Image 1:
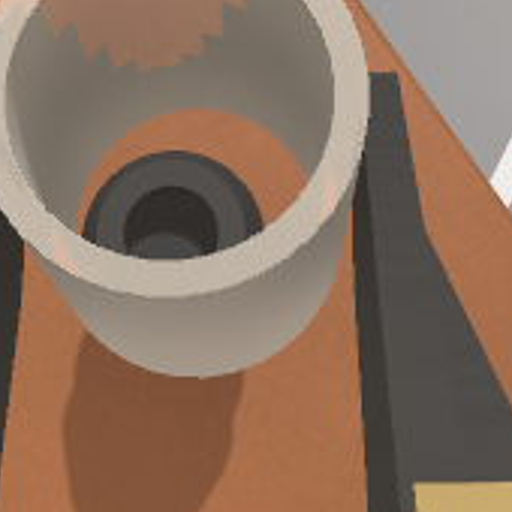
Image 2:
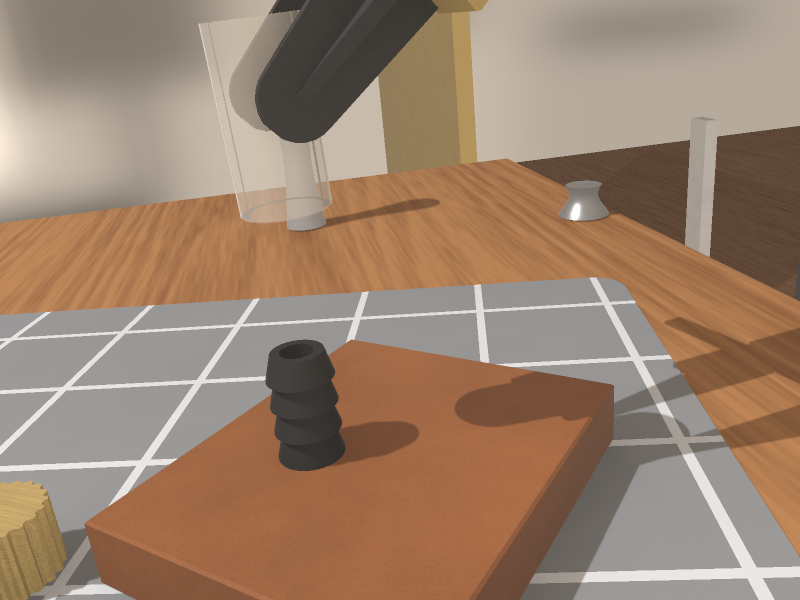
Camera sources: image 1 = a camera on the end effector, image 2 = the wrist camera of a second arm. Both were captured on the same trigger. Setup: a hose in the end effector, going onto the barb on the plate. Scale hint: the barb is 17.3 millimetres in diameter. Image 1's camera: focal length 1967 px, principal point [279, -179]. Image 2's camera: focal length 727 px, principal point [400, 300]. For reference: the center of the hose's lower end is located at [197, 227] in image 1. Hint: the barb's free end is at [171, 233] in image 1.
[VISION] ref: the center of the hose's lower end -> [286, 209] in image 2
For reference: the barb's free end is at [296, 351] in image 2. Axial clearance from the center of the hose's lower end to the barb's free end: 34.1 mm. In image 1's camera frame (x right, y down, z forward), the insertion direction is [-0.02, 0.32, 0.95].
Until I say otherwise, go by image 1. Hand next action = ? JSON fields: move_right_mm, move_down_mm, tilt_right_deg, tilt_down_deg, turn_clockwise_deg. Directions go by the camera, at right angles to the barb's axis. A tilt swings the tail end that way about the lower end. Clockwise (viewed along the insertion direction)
{"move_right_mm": -3.1, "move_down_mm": -3.7, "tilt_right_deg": 1, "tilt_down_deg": 3, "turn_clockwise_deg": 0}
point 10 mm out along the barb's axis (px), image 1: [167, 219]
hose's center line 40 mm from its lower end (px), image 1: [171, 101]
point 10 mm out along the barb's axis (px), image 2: [290, 313]
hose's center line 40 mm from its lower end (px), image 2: [251, 26]
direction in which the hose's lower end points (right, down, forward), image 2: [0.13, 0.91, 0.38]
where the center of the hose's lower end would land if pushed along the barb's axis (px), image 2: [306, 343]
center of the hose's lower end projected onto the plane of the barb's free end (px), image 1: [205, 275]
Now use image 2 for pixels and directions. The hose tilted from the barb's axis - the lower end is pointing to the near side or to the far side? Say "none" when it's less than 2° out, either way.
none
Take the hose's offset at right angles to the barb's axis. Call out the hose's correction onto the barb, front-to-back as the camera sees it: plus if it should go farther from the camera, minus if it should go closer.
-4 mm
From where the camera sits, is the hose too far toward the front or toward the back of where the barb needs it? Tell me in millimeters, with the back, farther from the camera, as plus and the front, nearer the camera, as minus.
+4 mm
